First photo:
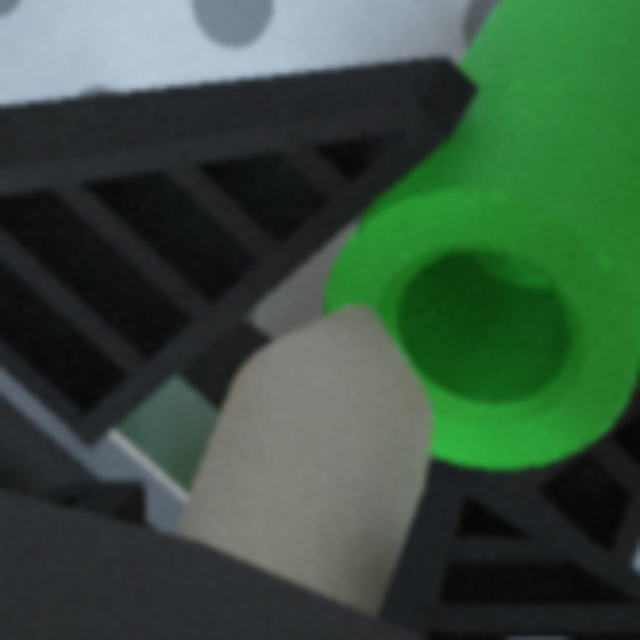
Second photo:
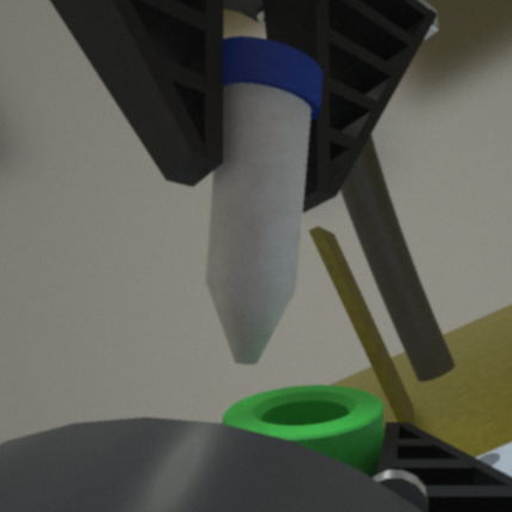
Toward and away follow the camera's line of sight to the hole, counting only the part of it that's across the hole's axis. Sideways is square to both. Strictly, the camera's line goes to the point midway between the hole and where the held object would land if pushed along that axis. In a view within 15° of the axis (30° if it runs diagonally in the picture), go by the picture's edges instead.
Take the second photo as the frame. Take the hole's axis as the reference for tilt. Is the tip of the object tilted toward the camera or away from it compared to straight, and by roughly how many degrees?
Toward the camera, 5°

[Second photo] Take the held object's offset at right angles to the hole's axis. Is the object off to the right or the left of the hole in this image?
The left

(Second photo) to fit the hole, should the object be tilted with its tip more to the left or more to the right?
right

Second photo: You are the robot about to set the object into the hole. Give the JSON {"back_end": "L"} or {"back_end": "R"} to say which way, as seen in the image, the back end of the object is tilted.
{"back_end": "R"}
